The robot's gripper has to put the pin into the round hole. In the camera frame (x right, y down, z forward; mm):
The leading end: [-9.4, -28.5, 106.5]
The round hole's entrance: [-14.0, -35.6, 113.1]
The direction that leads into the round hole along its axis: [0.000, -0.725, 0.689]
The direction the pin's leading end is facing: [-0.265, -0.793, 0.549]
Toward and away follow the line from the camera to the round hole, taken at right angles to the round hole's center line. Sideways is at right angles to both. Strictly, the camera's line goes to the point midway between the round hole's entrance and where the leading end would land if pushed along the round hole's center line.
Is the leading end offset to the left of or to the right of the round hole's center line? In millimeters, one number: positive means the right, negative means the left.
+4.5

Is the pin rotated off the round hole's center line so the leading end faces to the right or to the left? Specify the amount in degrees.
17 deg left

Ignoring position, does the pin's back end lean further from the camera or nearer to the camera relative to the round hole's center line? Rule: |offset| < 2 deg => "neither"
further
